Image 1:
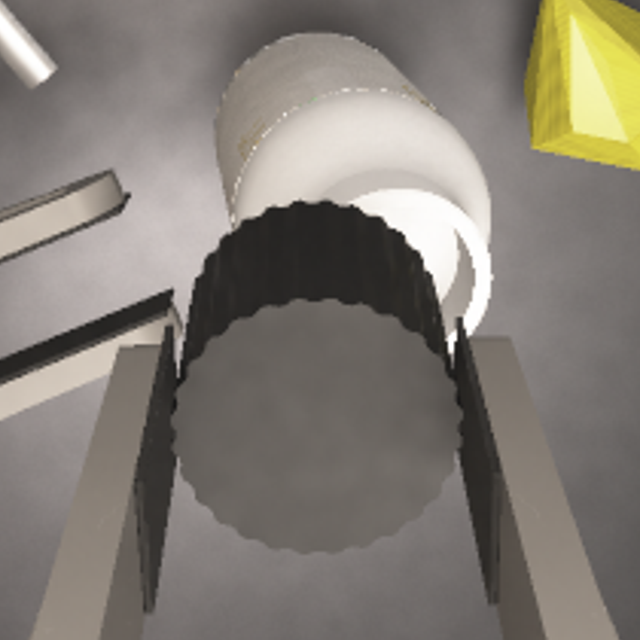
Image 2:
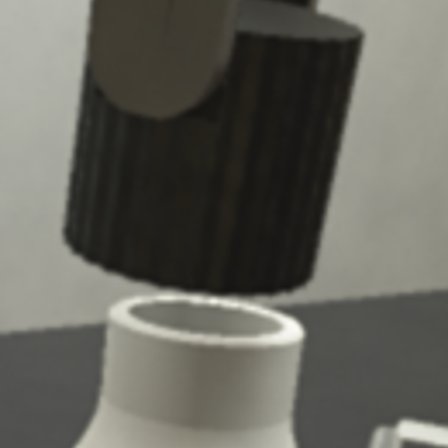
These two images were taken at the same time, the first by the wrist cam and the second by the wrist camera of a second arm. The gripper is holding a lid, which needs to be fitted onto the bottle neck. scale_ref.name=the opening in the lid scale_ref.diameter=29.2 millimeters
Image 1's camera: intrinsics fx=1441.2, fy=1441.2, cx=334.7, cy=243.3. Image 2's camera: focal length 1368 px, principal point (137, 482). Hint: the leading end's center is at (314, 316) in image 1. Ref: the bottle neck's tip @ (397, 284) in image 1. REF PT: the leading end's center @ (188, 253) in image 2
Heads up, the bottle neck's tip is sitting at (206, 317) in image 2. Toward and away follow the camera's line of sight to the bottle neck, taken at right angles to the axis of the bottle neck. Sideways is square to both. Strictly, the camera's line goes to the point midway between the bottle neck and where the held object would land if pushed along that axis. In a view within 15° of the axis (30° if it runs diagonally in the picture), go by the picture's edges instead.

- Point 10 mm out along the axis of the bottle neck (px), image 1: (409, 306)
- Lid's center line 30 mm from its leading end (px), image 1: (317, 423)
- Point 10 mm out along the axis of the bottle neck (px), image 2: (214, 249)
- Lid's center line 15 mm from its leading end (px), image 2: (206, 142)
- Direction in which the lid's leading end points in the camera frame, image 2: [-0.15, 0.88, 0.45]
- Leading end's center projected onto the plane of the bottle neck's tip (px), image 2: (179, 334)
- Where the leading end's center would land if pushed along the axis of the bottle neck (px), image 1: (305, 290)

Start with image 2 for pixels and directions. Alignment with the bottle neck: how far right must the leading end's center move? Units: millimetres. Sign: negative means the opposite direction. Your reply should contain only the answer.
3.6

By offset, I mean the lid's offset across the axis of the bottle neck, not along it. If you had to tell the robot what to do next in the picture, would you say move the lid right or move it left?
I'd say move it right.

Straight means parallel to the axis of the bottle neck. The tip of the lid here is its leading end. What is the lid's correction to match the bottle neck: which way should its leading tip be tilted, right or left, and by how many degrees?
Right, 3 degrees

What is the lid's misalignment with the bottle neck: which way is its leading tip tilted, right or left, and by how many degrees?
Left, 3 degrees

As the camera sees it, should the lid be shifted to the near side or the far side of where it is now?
the far side

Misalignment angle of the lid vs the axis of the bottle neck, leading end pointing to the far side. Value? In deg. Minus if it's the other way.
7

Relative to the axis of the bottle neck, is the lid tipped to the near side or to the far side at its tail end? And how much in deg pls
Near side, 7°
